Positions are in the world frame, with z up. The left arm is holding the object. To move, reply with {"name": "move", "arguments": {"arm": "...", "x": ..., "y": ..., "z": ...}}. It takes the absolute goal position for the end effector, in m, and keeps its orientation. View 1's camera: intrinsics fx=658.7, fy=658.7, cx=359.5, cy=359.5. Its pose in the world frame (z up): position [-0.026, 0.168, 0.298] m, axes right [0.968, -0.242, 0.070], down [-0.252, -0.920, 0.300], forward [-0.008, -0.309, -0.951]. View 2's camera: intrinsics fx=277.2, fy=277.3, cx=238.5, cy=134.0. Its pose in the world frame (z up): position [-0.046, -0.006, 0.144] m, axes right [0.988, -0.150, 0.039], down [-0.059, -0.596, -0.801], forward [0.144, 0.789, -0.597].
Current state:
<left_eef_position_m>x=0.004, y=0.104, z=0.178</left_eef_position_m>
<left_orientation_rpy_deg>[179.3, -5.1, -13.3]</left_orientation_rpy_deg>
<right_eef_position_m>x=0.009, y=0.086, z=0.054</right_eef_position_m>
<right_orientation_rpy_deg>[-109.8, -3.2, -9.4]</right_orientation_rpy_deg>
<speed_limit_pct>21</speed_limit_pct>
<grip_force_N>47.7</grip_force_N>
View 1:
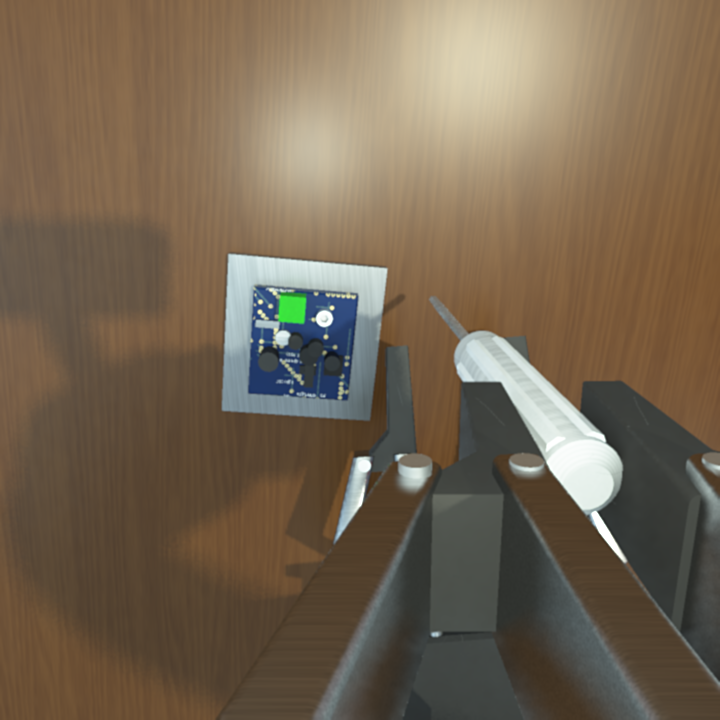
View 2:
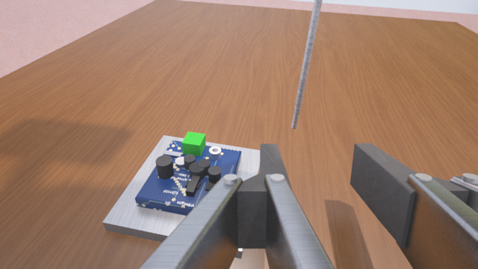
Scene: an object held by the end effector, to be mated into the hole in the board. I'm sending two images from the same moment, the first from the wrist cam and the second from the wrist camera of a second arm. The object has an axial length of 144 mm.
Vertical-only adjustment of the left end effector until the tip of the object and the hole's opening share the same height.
{"name": "move", "arguments": {"arm": "left", "x": 0.004, "y": 0.104, "z": 0.166}}
